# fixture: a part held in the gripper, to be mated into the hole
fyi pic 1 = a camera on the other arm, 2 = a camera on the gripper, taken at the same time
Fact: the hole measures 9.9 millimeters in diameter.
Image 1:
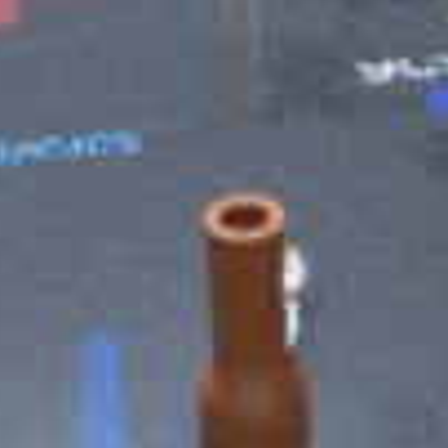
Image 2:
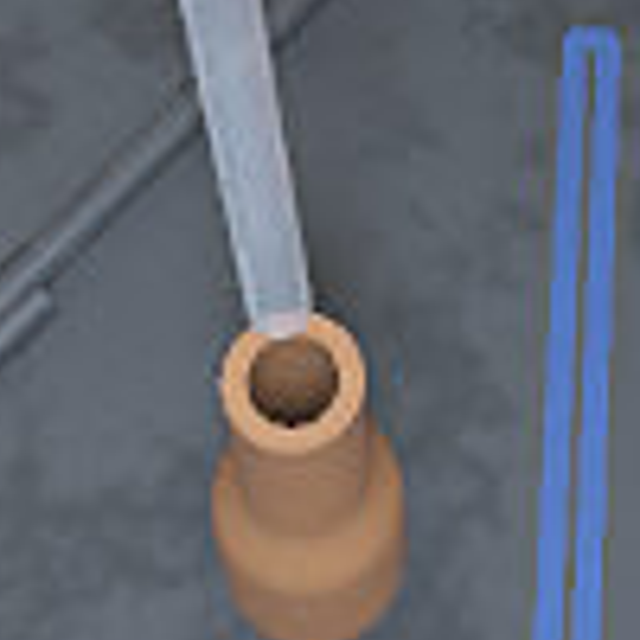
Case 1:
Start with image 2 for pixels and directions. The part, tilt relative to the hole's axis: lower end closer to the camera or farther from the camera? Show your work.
If it were straight, the part would be seen about 20° from end-on
It's seen about 23° from end-on
Its upper end leans 23 - 20 = 3° farther from the camera, so its lower end points closer to the camera
=> closer
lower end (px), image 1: (240, 107)
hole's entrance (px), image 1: (244, 217)
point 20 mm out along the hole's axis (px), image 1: (239, 125)
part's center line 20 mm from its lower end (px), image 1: (239, 10)
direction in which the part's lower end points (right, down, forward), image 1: [0.00, 0.85, 0.52]
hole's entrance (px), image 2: (293, 380)
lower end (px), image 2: (279, 307)
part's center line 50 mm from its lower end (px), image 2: (235, 74)
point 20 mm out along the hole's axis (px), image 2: (284, 315)
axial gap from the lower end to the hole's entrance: 23.5 mm
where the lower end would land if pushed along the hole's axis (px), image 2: (289, 385)
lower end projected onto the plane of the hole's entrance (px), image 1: (245, 215)
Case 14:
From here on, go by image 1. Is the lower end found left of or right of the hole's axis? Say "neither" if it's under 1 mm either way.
neither
